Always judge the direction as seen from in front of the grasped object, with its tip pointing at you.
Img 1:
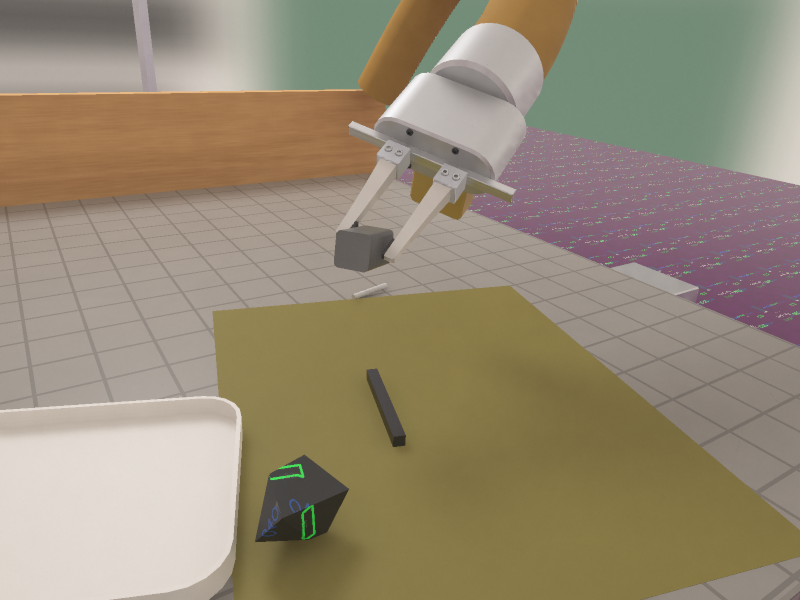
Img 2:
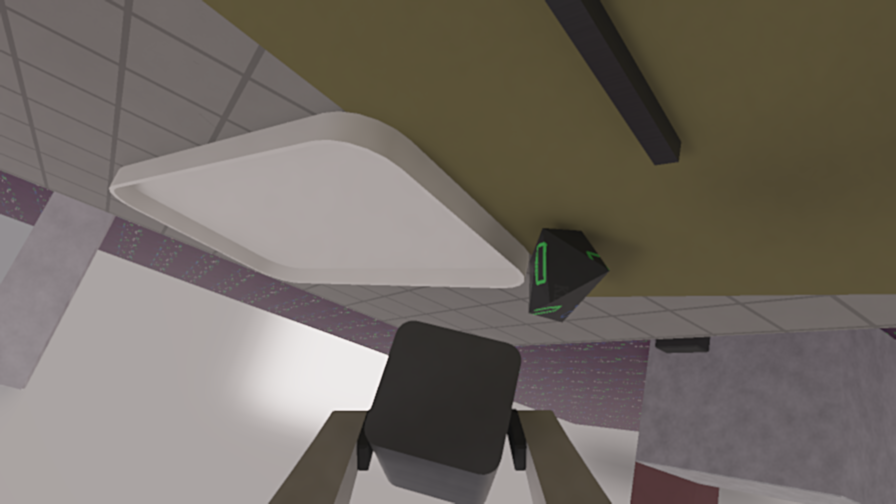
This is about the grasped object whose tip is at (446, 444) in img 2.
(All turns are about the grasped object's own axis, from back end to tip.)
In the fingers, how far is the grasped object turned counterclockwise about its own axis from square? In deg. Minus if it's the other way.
15
